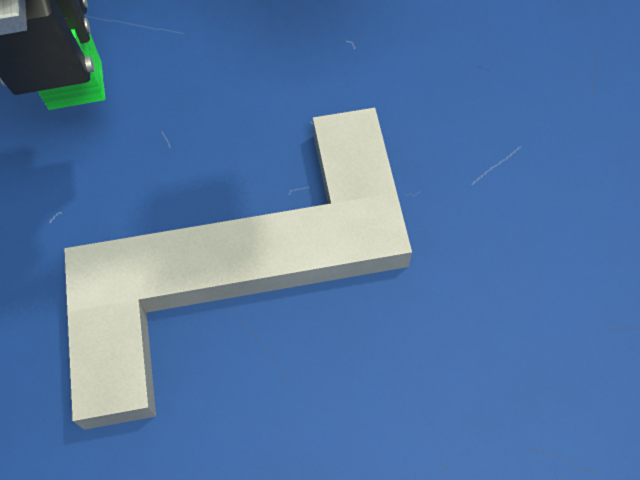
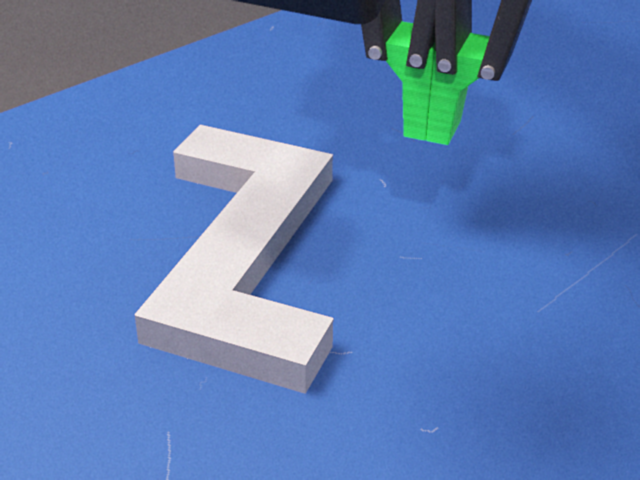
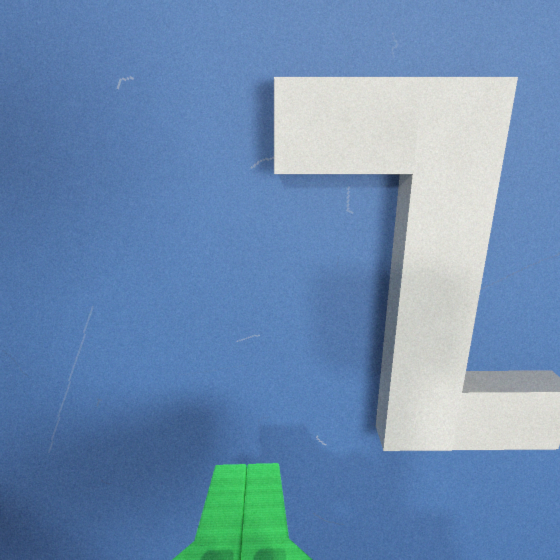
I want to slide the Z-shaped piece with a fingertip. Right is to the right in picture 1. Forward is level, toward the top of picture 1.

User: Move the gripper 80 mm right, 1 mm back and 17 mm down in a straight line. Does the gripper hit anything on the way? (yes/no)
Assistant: no
